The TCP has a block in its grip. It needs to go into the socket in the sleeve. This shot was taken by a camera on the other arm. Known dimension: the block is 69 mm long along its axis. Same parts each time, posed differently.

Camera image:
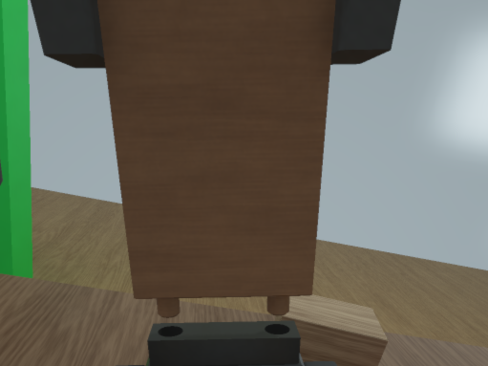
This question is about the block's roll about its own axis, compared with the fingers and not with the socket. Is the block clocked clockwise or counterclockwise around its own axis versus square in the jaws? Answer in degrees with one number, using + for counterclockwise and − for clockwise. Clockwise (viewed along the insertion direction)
0

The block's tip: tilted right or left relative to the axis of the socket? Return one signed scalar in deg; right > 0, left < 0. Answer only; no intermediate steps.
0

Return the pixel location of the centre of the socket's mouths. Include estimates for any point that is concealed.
[223, 330]

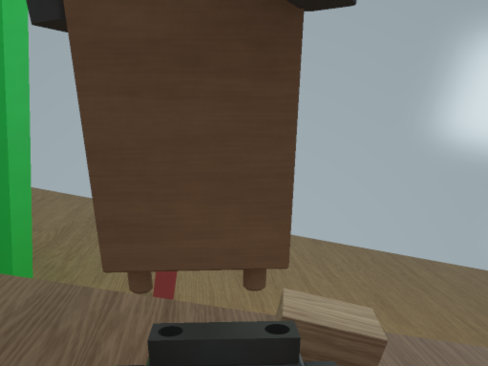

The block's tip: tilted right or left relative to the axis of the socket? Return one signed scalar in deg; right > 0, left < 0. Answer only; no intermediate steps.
0

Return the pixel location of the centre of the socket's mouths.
[223, 330]
